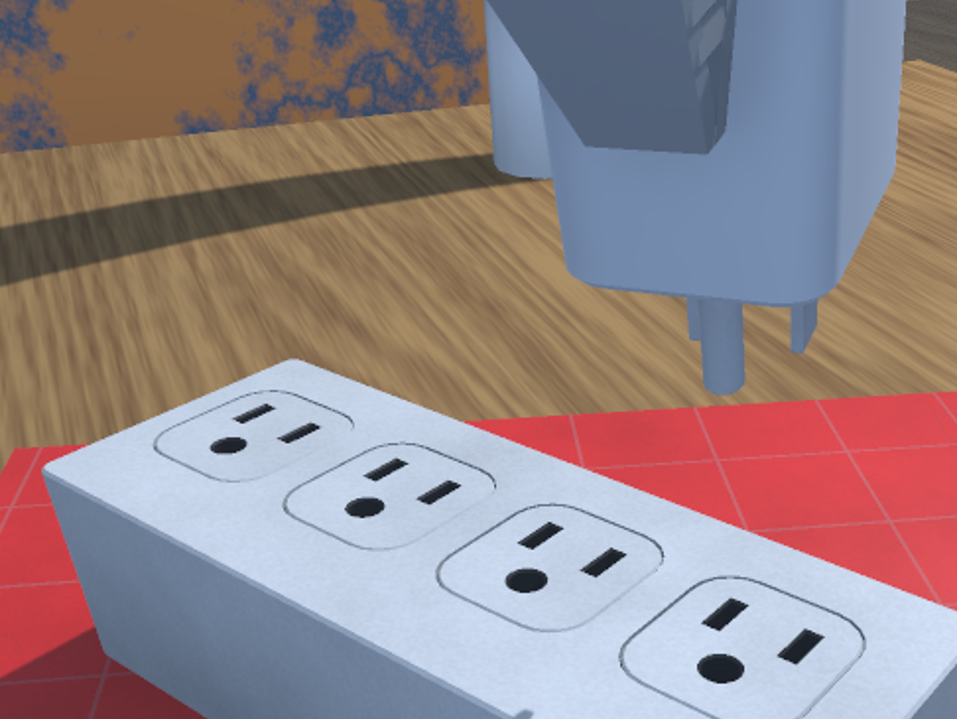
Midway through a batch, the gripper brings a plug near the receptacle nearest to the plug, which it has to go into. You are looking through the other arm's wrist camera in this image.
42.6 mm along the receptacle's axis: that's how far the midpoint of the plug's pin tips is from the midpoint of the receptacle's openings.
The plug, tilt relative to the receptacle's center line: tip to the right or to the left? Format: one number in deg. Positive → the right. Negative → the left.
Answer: 5

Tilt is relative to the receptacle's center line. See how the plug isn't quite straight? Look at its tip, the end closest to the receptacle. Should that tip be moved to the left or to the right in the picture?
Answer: Left

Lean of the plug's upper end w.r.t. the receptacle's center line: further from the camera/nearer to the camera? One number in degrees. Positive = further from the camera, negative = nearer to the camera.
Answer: -9

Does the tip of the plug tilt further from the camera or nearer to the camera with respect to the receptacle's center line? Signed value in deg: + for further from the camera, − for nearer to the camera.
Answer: 9

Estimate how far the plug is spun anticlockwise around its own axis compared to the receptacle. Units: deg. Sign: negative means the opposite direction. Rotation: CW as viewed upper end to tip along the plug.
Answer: 15

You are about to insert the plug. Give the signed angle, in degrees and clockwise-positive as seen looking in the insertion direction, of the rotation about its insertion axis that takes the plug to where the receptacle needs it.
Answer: +15°

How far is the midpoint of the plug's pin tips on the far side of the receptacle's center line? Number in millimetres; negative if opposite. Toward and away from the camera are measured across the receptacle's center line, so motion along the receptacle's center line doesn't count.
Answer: 0.8

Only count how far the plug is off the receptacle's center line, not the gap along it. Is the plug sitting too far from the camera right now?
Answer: Yes
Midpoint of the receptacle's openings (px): (743, 647)
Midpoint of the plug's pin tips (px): (740, 357)
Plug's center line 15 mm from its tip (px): (735, 238)
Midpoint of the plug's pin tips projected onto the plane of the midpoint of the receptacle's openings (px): (718, 642)
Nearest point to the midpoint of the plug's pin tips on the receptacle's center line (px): (769, 362)
